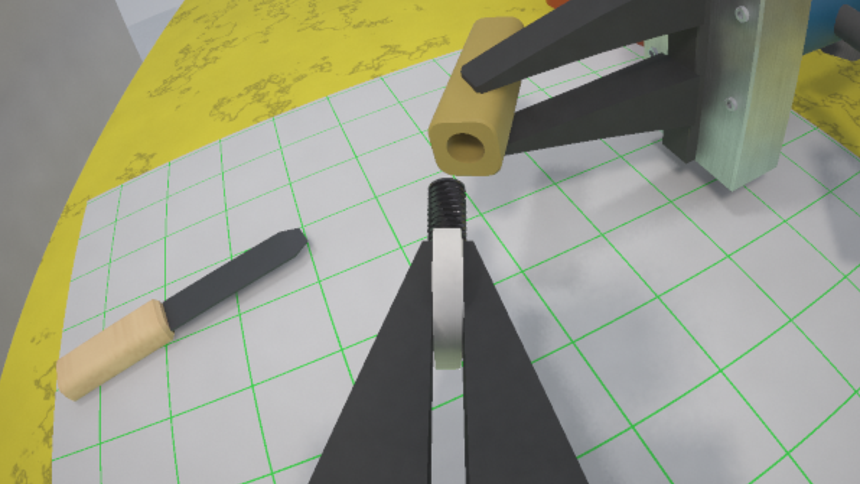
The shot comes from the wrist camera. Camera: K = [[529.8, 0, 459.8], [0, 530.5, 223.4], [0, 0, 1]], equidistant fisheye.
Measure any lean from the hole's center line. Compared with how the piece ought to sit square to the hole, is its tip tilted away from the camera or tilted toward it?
Toward it
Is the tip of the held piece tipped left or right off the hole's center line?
Left
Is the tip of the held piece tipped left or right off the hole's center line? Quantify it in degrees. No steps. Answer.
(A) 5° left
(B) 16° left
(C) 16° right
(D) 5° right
B
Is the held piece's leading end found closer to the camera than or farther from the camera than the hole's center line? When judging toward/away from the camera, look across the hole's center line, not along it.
Farther
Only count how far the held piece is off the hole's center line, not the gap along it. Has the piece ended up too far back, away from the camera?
Yes
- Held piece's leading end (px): (446, 187)
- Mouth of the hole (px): (465, 148)
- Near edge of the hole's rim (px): (470, 134)
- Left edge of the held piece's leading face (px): (428, 185)
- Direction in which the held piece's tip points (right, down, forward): [-0.02, -0.87, 0.50]
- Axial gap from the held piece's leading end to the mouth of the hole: 11.0 mm
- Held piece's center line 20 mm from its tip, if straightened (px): (427, 245)
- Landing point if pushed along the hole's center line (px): (455, 160)
